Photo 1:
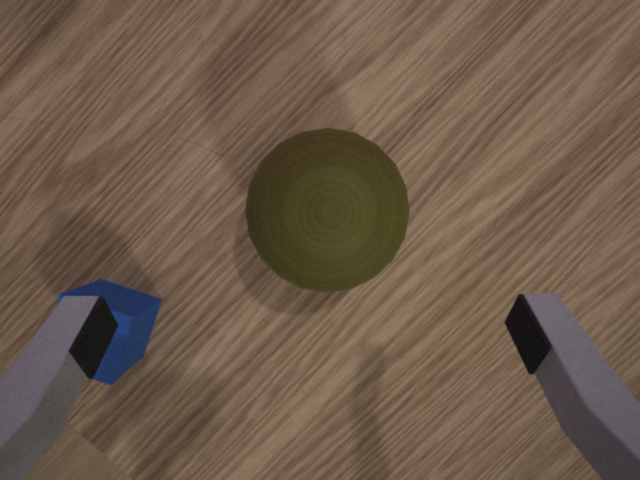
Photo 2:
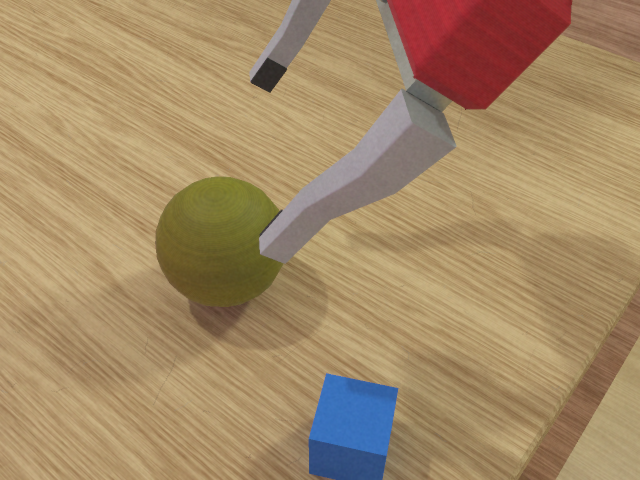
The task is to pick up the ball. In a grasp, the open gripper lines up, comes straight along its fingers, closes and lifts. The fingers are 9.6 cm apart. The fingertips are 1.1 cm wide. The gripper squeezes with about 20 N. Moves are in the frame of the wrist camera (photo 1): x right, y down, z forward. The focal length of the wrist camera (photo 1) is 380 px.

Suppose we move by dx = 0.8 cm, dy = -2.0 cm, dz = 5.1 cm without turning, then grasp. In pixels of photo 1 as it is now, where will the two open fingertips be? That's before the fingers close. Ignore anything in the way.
(209, 232) and (465, 231)

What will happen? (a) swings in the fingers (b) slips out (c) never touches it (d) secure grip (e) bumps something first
d

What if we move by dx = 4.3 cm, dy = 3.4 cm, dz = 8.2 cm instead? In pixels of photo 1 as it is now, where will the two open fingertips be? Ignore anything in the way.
(304, 351) and (513, 350)

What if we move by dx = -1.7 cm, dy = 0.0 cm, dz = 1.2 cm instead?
(73, 302) and (427, 300)
